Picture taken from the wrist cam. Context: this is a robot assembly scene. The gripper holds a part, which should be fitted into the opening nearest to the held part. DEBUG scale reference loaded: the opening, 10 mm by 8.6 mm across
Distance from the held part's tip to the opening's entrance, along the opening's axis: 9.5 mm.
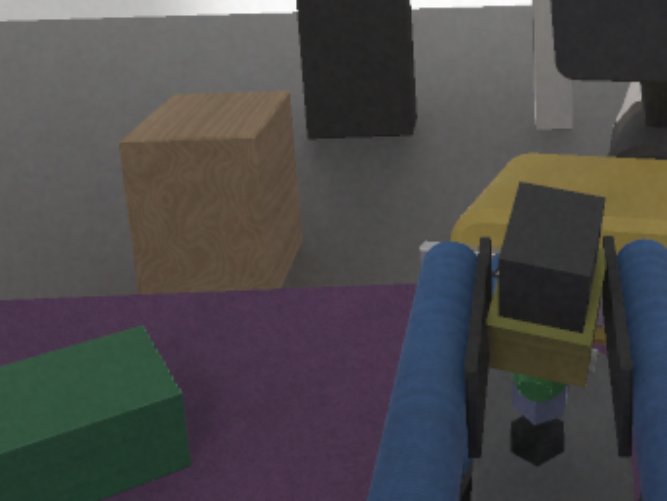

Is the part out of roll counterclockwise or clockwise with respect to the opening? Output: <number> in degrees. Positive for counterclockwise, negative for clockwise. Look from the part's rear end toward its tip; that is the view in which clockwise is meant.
-12
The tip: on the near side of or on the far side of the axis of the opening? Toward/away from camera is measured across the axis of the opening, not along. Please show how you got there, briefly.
Tip at (540,397), opening at (537,436)
Gap along the axis ≈ 9.5 mm
Pushed straight in, it lands at (541,429)
Its miss has a component of 7.4 px to the far side
Scale that way ≈ 5.89 px/mm
Offset = 7.4 / 5.89 = 1.3 mm
Answer: Far side
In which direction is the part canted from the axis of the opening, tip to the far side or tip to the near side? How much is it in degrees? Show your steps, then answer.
If it were straight, the part would be seen about 30° from end-on
It's seen about 25° from end-on
Its rear end leans 30 - 25 = 5° to the near side, so its tip points to the far side
Answer: Far side, 5°
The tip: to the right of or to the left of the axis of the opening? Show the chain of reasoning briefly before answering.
Tip at (540,397), opening at (537,436)
Gap along the axis ≈ 9.5 mm
Pushed straight in, it lands at (541,429)
Its miss has a component of 4.1 px right
Scale that way ≈ 6.23 px/mm
Offset = 4.1 / 6.23 = 0.7 mm
Answer: Right
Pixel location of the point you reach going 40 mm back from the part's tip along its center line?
(551,254)
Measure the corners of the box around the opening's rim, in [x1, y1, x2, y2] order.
[510, 409, 564, 465]
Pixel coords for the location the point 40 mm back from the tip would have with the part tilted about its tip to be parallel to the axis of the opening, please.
(536,230)
